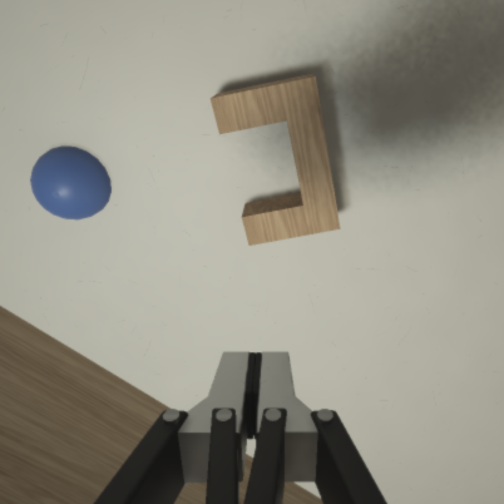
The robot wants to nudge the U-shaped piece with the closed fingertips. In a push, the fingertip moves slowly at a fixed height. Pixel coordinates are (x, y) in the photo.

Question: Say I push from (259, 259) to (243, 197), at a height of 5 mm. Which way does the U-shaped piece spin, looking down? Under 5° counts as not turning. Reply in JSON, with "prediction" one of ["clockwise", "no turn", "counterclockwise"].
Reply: {"prediction": "clockwise"}
